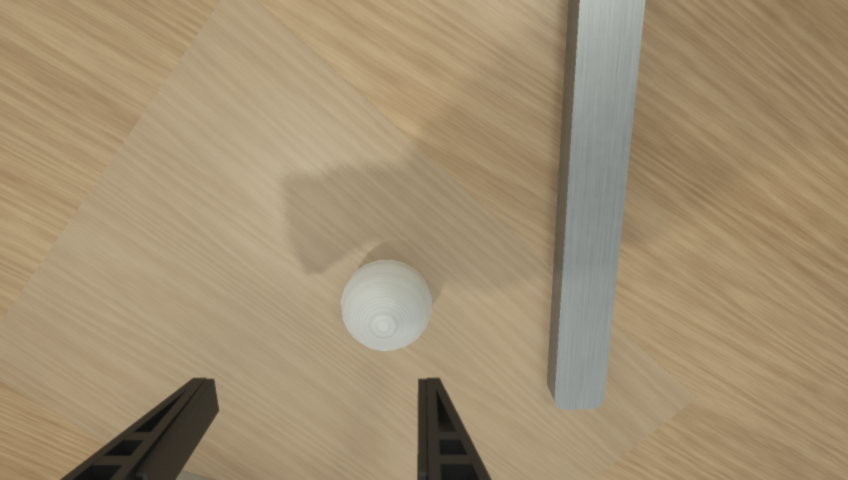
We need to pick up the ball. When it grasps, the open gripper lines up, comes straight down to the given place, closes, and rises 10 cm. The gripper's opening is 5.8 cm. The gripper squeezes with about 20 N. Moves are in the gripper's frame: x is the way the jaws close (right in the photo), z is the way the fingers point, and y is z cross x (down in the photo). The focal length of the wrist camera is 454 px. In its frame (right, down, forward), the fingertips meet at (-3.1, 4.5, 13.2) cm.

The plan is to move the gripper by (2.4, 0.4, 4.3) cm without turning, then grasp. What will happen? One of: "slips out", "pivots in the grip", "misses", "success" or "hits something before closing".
slips out
